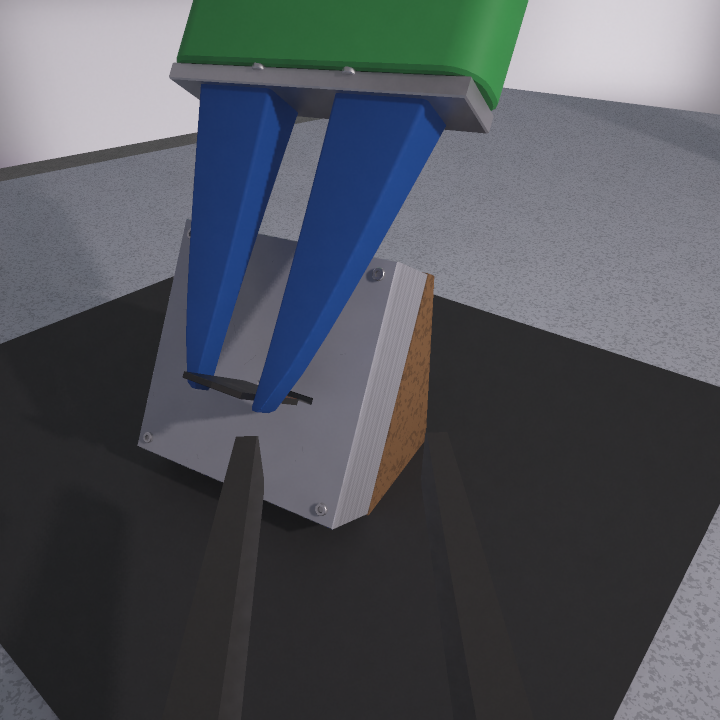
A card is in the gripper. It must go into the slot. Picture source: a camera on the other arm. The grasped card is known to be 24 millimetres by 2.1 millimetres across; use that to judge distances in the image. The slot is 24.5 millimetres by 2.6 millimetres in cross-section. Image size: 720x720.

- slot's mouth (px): (283, 392)
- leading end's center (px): (270, 392)
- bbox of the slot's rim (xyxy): [256, 380, 313, 405]
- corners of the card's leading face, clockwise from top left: (245, 380), (298, 399), (297, 405), (243, 386)
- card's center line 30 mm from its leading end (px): (215, 385)
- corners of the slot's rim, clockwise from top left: (257, 380), (313, 398), (311, 405), (256, 386)
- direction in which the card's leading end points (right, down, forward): [0.46, 0.12, 0.88]
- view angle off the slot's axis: 32°
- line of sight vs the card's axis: 35°
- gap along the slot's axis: 8 mm
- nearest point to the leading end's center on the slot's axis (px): (271, 392)
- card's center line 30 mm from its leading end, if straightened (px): (216, 394)
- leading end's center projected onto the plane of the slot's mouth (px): (283, 392)

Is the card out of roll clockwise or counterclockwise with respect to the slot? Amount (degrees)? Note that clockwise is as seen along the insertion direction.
clockwise, 1°

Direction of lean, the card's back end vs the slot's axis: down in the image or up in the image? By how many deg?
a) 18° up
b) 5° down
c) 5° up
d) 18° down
c

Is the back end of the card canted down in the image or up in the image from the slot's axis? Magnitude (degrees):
up, 5°
